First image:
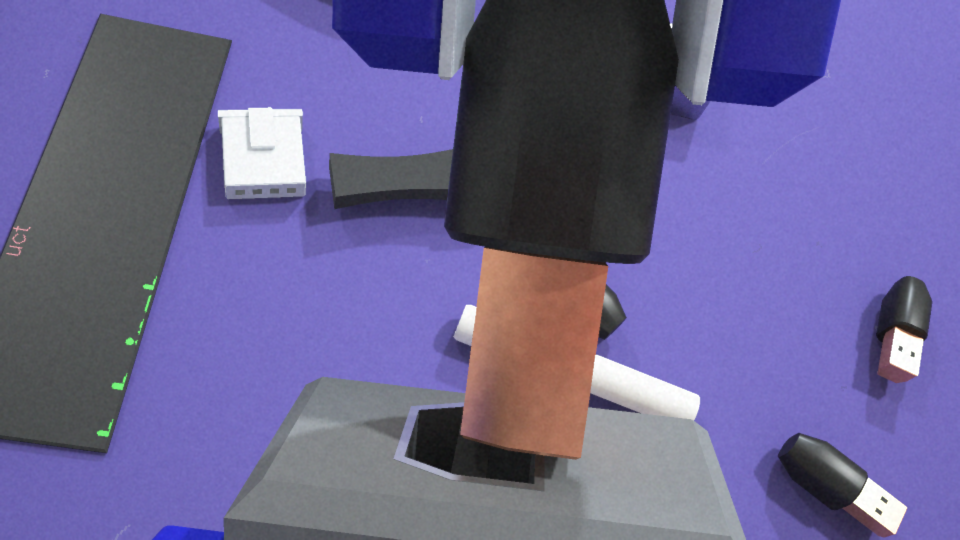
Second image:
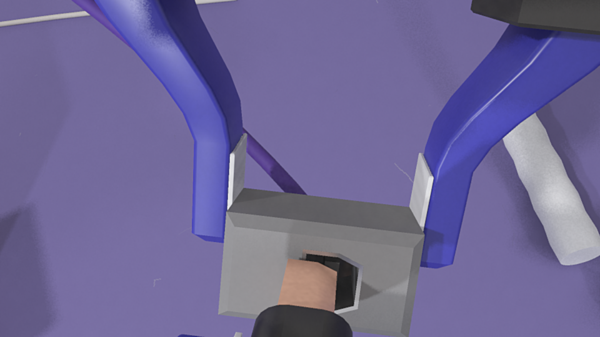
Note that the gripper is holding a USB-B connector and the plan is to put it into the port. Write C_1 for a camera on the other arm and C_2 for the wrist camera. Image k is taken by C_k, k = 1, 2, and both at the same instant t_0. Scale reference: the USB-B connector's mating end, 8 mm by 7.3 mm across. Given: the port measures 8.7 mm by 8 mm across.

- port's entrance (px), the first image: [473, 439]
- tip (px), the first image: [519, 432]
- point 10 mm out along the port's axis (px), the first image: [487, 295]
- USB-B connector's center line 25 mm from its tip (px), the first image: [573, 34]
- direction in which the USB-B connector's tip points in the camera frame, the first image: [-0.12, 0.98, 0.12]
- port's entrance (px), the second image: [329, 283]
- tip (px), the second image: [310, 283]
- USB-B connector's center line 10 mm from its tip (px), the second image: [304, 327]
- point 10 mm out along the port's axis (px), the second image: [329, 314]
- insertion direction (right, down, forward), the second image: [0.06, -0.19, 0.98]
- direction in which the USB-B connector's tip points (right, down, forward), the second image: [0.10, -0.38, 0.92]
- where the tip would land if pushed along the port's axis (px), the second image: [310, 281]
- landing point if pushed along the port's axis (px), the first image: [518, 445]

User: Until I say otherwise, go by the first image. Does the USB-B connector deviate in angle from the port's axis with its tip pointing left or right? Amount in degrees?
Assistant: left, 1°

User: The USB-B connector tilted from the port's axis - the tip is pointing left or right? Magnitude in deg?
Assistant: left, 1°

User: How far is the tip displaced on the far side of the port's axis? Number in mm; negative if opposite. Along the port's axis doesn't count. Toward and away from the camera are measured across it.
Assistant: 0

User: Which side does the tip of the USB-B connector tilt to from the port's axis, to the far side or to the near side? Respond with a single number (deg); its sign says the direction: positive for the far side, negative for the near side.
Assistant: -12

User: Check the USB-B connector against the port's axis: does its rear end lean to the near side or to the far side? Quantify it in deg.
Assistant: far side, 12°

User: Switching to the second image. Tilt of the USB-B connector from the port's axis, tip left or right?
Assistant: right

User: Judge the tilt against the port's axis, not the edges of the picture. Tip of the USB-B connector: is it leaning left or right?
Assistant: Right.
